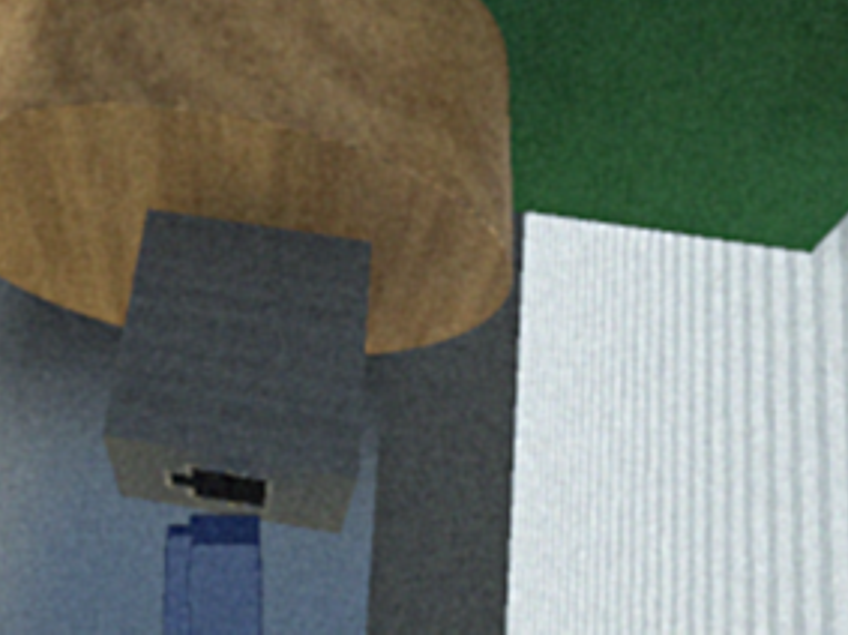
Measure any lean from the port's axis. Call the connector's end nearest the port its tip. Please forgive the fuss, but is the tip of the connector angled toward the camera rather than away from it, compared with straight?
No
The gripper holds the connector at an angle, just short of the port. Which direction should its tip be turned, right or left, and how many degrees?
Right, 8 degrees
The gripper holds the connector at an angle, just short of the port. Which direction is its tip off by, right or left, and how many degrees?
Left, 8 degrees
